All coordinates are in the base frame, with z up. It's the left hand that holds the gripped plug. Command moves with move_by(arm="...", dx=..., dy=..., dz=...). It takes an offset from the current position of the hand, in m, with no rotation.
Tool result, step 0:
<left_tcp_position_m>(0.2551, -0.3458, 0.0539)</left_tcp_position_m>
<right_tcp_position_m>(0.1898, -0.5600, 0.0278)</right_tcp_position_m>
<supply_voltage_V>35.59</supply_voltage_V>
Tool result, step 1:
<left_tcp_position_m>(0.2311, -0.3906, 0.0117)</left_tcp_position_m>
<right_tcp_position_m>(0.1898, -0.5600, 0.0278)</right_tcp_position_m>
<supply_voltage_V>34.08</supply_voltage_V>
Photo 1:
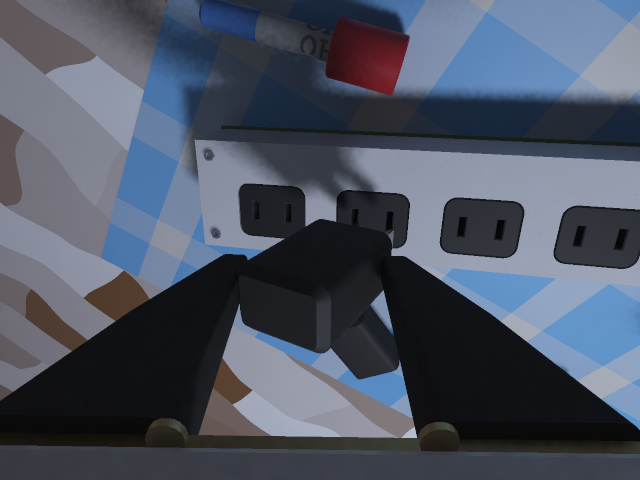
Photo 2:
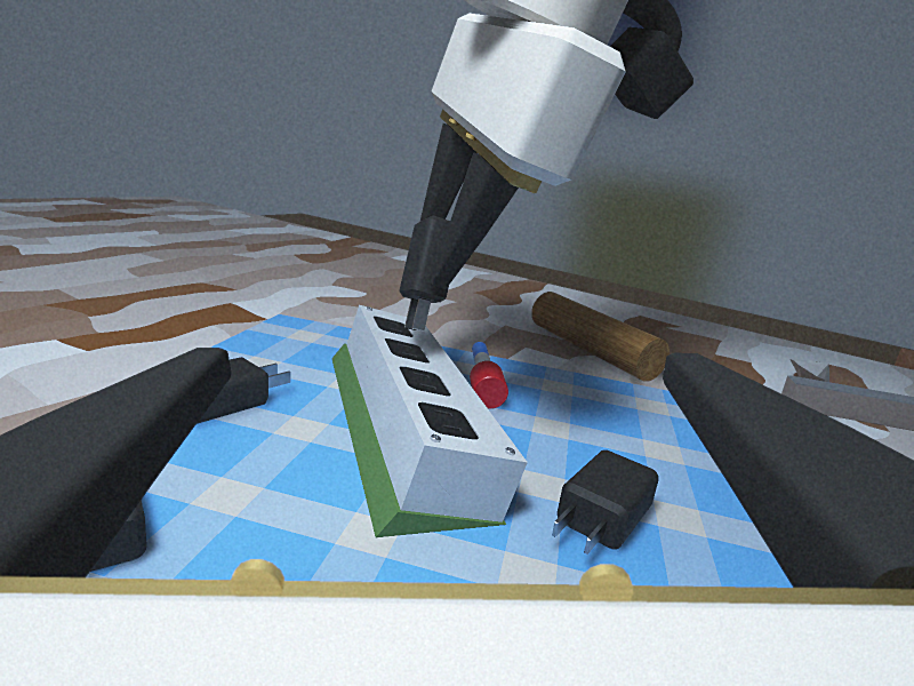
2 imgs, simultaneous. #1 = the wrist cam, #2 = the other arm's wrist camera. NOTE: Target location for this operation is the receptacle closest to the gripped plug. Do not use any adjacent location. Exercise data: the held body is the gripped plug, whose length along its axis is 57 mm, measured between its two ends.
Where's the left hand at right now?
(0.2311, -0.3906, 0.0117)
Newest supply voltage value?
34.08 V
